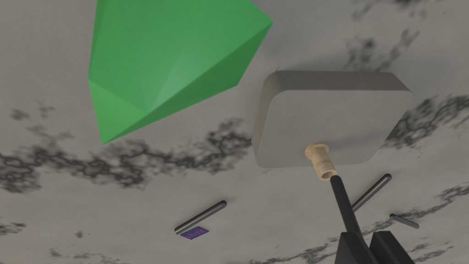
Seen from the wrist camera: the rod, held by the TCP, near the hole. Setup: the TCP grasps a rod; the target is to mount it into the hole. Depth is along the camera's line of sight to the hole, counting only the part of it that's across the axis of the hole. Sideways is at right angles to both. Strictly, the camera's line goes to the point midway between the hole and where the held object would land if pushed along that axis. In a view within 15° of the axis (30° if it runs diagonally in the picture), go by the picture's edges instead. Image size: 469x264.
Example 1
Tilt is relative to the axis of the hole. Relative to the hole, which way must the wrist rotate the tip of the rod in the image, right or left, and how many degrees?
Left, 5 degrees

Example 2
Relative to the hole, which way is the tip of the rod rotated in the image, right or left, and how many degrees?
Right, 5 degrees

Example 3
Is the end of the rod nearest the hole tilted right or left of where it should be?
right

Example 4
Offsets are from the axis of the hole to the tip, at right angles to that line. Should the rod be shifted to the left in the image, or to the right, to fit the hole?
It should be shifted to the left.

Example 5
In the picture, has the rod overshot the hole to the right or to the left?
It has overshot to the right.

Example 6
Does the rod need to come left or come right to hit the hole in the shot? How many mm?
Left, 2.8 mm
